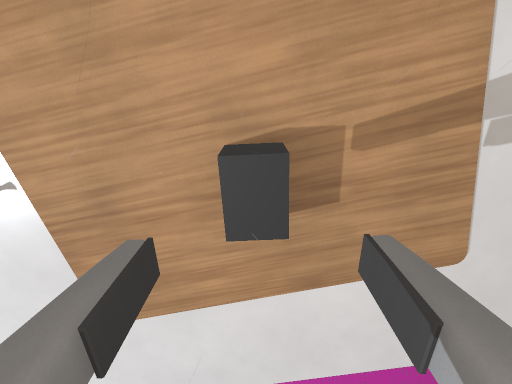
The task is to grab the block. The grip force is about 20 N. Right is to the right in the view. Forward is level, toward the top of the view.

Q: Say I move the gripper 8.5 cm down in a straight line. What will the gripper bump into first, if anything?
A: Nothing
